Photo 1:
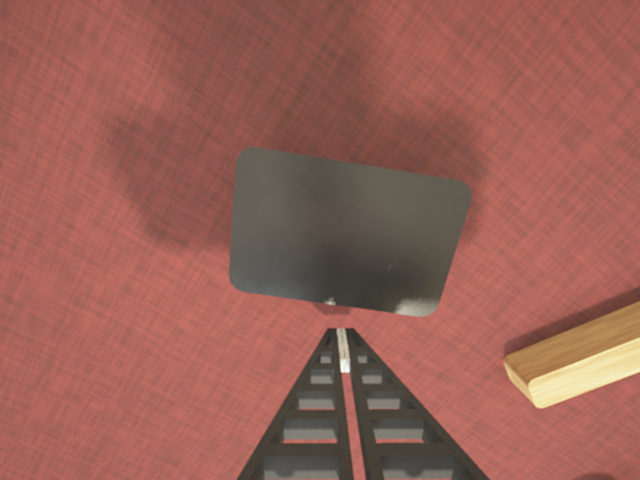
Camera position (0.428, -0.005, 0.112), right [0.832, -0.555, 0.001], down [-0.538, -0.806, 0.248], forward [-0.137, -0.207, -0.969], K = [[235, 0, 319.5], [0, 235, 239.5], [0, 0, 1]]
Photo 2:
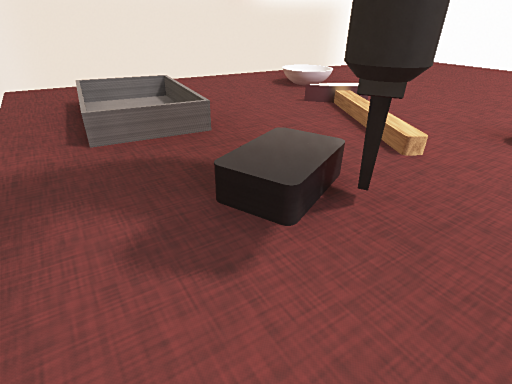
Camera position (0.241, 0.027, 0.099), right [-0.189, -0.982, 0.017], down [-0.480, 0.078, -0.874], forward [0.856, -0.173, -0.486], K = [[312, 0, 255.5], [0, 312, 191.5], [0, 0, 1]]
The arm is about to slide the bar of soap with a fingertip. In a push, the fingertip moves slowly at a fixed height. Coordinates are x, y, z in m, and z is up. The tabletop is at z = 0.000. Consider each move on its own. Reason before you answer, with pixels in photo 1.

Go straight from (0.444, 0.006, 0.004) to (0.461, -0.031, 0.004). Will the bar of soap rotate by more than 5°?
Center of mass: (342, 232)
Path: (336, 135) to (413, 187)
Looking along the push, its line passes 0.033 m left of the center of mass.
Pushing on the left turns it clockwise.
Answer: Yes

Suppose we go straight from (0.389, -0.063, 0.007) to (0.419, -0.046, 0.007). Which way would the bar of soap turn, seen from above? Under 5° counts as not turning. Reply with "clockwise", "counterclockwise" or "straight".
Center of mass: (342, 232)
Path: (319, 322) to (351, 263)
Looking along the push, its line passes 0.012 m right of the center of mass.
Pushing on the right turns it counterclockwise.
Answer: counterclockwise

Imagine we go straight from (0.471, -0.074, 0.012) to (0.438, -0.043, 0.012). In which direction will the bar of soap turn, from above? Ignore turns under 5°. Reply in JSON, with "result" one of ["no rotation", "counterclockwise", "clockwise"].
Center of mass: (342, 232)
Path: (486, 255) to (388, 240)
The line of the push goes through the center of mass.
That leaves almost no lever to turn it.
Answer: {"result": "no rotation"}
